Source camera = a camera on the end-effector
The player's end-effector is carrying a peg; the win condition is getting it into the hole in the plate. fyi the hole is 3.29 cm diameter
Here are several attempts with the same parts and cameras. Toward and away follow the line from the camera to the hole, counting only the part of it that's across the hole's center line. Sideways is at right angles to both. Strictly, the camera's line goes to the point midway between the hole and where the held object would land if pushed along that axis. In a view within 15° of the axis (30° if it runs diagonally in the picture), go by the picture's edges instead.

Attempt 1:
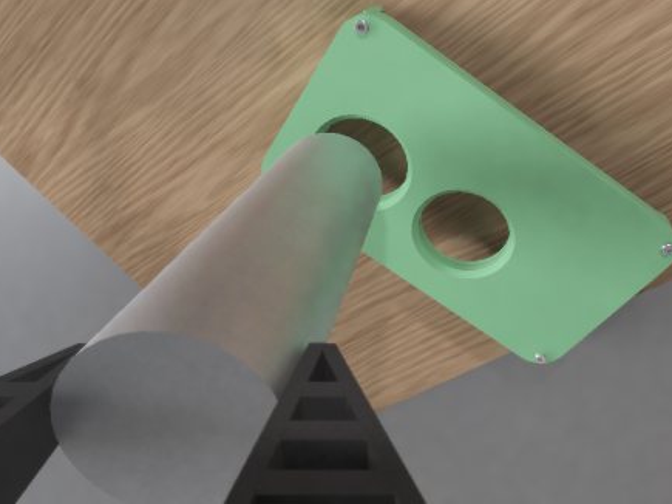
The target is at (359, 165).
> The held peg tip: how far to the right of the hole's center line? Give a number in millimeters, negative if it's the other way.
-4

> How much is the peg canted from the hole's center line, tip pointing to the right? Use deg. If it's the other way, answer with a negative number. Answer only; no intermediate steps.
-3

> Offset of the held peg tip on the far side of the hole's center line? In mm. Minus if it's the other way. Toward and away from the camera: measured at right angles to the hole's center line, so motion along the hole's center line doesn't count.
-1

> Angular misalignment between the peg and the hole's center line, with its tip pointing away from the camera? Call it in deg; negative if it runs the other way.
10

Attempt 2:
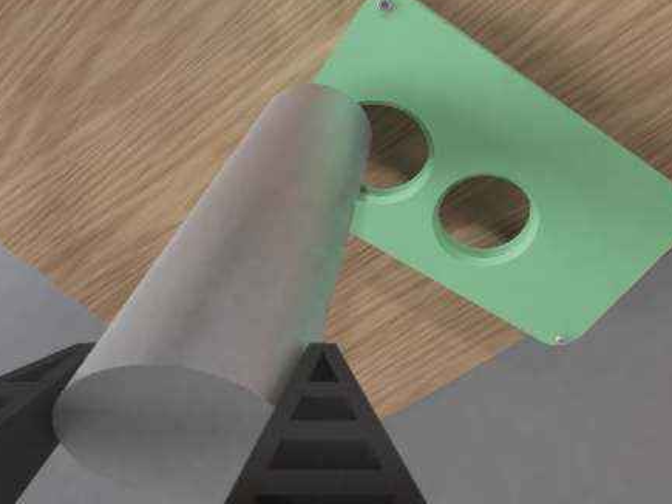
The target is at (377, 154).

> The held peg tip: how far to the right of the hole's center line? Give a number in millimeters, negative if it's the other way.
-19

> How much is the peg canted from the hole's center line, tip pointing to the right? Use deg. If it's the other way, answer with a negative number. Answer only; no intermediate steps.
-4

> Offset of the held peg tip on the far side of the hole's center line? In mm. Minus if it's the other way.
-3

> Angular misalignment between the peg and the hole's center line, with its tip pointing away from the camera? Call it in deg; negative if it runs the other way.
-6

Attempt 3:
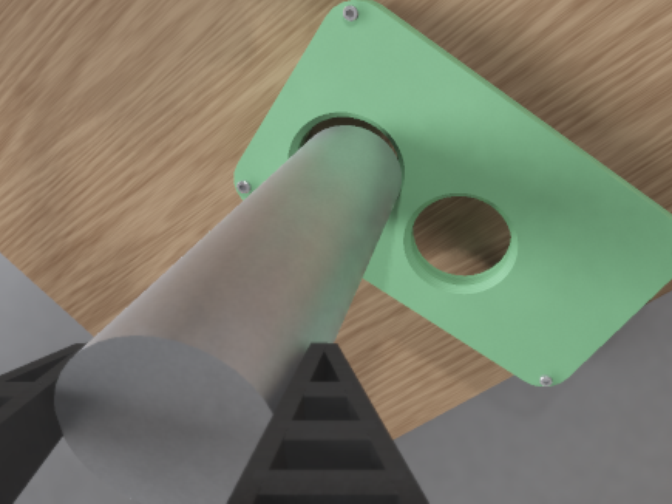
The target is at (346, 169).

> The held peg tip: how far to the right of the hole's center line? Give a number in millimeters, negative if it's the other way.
2

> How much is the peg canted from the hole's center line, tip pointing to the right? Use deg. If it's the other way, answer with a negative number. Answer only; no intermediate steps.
0

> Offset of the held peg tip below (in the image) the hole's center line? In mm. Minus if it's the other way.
1

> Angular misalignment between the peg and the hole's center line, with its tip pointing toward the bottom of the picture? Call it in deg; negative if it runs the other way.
0

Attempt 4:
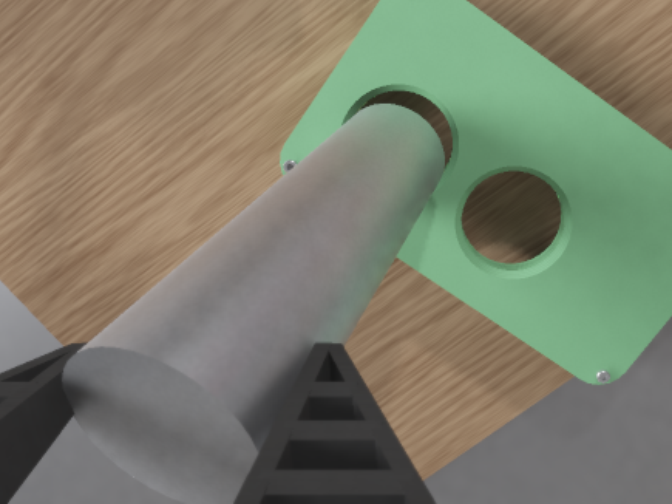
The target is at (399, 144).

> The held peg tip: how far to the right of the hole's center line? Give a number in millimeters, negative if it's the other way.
-1

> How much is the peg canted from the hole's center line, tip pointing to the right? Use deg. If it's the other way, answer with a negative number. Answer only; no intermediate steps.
14

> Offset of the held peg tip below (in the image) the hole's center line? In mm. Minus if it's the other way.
2

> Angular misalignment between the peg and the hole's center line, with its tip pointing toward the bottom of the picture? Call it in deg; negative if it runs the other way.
-15
